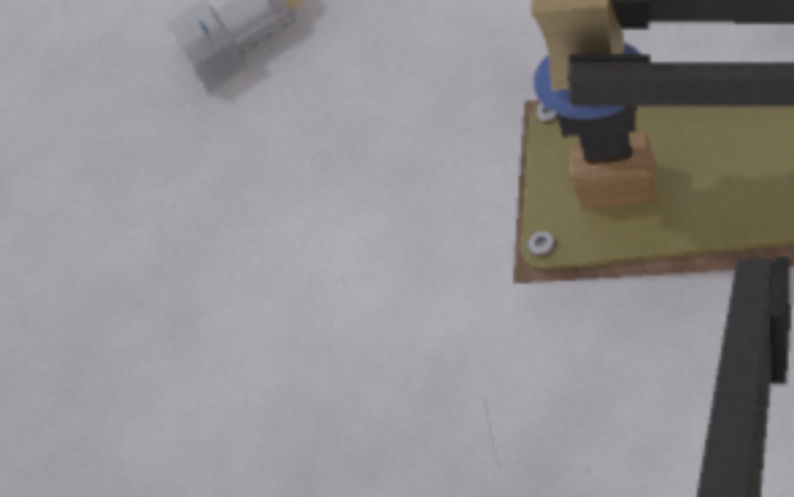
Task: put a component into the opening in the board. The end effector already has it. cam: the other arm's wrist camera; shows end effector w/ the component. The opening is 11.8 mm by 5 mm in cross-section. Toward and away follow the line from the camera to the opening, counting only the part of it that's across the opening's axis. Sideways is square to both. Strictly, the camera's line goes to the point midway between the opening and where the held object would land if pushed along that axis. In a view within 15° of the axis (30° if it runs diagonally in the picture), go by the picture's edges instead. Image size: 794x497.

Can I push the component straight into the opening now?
No. Swing the component's tail end 4° left, pivoting on its tip. Then guide it straight in.
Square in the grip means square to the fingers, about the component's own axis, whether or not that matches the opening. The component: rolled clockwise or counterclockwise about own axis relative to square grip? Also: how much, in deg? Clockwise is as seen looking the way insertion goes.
0°
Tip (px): (607, 150)
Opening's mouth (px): (608, 154)
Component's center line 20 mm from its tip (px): (594, 95)
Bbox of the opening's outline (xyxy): [583, 143, 633, 164]
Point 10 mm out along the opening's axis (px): (599, 127)
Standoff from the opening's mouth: 1.4 mm
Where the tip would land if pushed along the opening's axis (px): (608, 154)
